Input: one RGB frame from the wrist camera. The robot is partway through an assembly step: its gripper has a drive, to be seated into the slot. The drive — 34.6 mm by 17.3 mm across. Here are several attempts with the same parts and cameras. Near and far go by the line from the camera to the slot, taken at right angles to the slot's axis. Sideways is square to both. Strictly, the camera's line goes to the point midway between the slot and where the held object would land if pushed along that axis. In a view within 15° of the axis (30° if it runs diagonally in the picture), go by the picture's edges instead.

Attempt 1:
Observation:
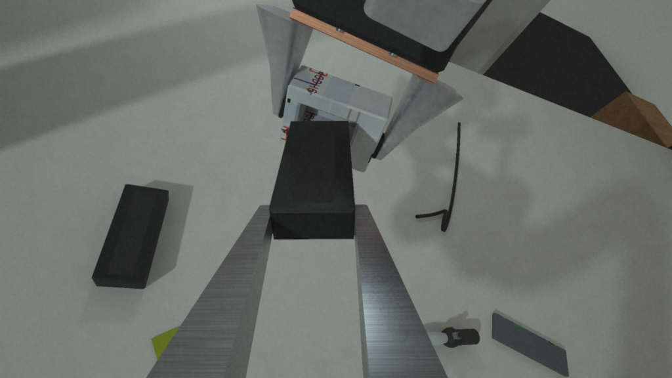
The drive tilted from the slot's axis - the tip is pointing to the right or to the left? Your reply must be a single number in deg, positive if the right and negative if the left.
-8
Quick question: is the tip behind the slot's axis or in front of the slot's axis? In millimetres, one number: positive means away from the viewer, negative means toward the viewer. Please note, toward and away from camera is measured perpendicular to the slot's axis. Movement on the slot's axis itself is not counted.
-5.6
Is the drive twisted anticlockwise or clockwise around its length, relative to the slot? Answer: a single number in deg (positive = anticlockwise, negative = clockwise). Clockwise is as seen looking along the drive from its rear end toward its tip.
16
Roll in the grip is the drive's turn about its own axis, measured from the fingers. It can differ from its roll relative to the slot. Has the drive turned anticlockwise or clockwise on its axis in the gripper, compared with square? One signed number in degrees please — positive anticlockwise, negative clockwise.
0
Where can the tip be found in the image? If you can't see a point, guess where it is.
[320, 132]
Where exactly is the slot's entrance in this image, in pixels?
[324, 127]

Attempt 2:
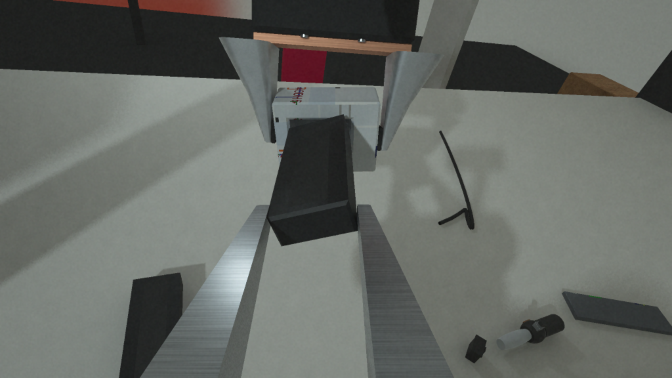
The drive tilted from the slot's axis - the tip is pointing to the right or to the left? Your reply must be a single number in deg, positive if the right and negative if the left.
0
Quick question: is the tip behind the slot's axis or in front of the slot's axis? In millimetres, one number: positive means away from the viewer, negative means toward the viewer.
-3.8
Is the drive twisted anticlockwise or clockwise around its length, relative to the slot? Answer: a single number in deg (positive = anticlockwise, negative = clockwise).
15
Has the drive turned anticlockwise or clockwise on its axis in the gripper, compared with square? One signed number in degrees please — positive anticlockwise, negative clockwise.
15
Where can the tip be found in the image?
[320, 132]
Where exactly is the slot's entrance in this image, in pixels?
[320, 135]

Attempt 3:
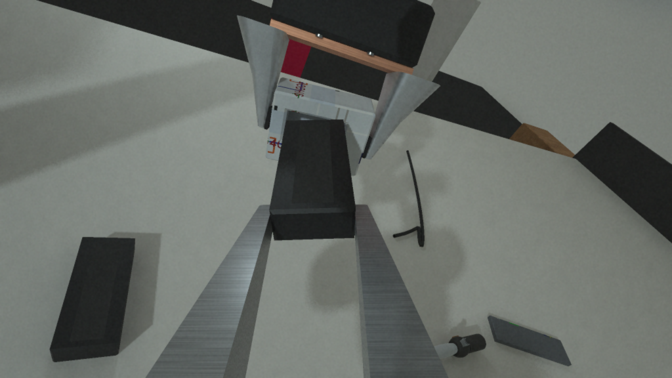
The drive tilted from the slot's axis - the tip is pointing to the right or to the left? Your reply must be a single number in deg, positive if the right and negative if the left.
-2
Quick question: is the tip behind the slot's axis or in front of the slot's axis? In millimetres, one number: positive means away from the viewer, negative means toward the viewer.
-6.8
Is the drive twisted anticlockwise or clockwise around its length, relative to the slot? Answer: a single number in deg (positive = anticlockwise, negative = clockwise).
14
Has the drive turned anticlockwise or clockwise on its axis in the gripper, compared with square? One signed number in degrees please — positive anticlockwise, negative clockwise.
0
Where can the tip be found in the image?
[315, 131]
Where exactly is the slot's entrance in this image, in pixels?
[313, 132]

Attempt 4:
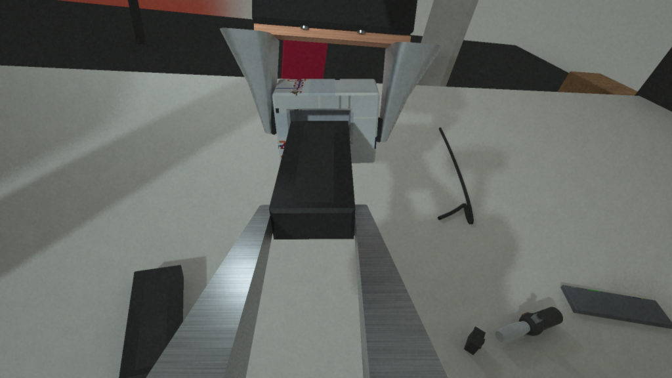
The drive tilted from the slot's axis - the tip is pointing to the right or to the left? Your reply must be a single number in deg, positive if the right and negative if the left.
0
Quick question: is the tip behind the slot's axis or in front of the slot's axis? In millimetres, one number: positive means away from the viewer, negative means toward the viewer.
0.0
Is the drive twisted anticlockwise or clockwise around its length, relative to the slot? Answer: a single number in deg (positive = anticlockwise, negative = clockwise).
0
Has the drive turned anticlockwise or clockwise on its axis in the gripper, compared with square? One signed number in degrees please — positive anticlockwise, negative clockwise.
0
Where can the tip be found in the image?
[320, 132]
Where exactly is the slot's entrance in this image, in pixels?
[320, 126]

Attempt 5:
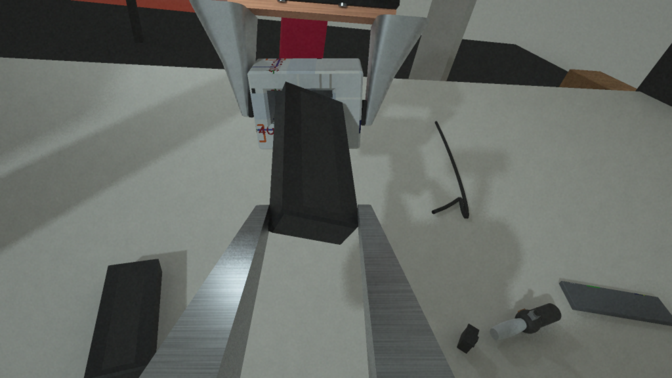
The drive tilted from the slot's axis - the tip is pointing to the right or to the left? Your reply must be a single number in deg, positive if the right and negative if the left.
-8
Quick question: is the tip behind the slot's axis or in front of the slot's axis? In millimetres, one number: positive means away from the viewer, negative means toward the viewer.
-6.9
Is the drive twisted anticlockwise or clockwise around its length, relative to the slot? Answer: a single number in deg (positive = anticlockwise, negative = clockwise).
-26
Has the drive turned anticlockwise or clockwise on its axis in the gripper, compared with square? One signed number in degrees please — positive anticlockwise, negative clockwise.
-27
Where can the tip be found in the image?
[308, 102]
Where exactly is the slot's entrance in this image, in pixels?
[300, 108]

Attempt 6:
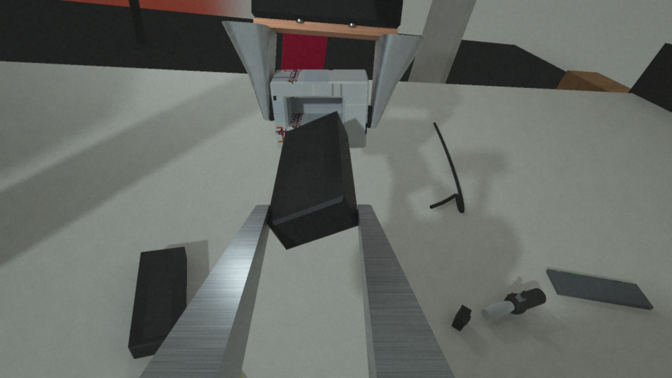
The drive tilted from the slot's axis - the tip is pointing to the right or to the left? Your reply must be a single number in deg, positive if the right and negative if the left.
-2
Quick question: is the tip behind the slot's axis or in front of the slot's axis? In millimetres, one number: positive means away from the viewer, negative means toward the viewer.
-0.4
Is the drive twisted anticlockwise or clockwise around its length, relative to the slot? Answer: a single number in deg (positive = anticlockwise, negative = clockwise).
23
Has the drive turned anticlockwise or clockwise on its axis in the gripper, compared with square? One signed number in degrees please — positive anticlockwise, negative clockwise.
23
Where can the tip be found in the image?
[316, 132]
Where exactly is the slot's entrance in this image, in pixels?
[314, 113]

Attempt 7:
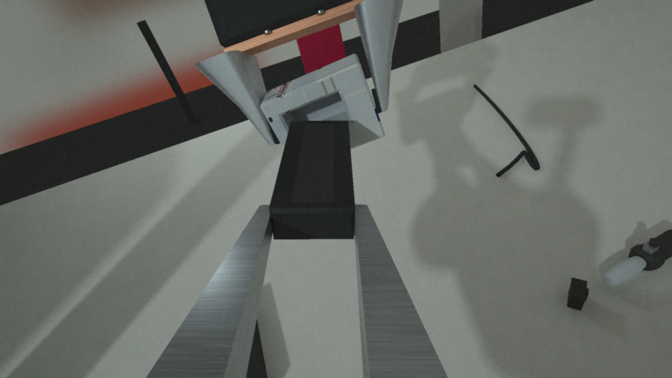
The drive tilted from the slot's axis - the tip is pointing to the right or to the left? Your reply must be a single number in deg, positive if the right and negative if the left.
0
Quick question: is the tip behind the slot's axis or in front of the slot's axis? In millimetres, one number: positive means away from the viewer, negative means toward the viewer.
5.8
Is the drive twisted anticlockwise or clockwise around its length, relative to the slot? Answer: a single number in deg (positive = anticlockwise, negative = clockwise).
-22
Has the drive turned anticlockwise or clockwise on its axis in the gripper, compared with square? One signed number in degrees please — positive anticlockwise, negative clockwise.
0
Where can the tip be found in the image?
[320, 132]
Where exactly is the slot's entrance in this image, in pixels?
[316, 119]

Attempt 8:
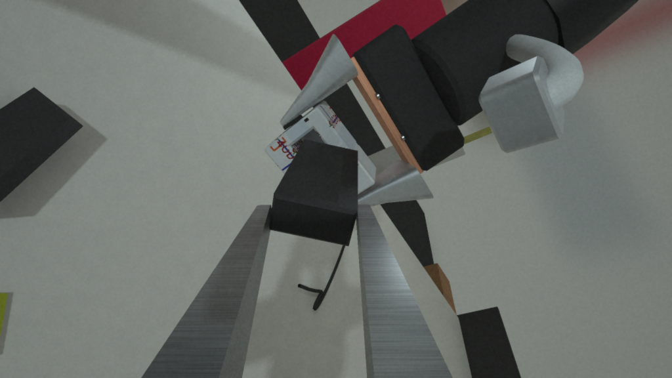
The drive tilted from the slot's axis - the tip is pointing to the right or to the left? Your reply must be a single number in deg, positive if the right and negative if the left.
-4
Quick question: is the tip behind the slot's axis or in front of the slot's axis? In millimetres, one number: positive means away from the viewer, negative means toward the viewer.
-10.6
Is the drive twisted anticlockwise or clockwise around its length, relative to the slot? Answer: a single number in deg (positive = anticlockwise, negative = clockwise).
40
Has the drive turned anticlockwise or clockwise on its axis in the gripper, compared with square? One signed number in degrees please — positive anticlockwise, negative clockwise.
-12
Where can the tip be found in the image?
[328, 157]
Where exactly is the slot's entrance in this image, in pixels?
[318, 160]
